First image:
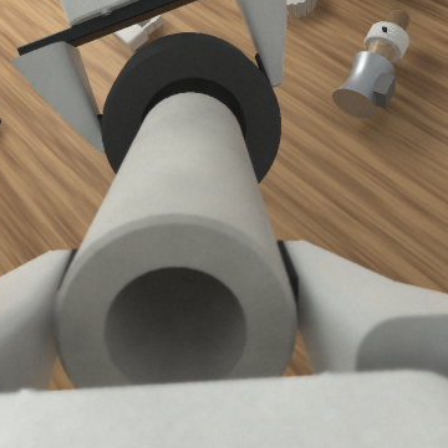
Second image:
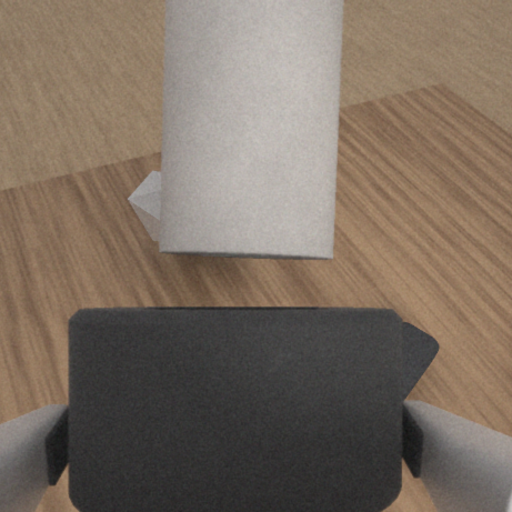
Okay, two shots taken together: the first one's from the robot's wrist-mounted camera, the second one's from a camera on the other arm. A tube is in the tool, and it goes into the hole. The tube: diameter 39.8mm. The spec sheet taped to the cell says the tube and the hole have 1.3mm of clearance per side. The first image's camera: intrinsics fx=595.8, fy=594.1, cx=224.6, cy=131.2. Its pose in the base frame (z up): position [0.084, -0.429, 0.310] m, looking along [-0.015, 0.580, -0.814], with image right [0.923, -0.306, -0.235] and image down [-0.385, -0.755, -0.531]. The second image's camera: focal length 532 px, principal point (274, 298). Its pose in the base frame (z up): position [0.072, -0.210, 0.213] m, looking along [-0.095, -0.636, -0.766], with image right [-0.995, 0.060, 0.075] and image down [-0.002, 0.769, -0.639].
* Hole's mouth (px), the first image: (193, 129)
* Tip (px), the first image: (190, 143)
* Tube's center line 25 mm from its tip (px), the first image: (189, 160)
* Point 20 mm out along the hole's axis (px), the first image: (195, 142)
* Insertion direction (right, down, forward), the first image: [-0.09, -0.24, 0.97]
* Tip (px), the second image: (246, 256)
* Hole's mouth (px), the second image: (236, 308)
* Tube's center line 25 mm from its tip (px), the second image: (250, 147)
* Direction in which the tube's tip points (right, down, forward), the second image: [-0.04, 1.00, 0.05]
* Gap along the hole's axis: 12 mm
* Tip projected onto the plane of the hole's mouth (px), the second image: (246, 308)
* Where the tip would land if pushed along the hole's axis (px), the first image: (189, 136)
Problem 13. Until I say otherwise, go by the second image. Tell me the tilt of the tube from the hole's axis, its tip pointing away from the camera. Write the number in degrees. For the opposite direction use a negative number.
3
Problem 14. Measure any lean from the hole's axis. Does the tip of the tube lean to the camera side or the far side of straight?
It leans to the far side, by 3°.
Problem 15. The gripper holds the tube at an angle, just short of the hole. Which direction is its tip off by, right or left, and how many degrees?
Left, 2 degrees
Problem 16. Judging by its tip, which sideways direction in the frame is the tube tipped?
Left
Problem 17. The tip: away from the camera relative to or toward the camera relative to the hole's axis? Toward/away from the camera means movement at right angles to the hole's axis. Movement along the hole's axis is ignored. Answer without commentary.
Away
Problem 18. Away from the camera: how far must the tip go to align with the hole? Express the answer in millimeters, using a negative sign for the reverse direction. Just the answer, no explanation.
-2
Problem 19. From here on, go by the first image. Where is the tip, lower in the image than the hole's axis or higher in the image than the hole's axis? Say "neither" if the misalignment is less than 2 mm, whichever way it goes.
Lower
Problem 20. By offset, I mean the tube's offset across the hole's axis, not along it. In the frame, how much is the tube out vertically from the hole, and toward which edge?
3 mm, toward the bottom edge
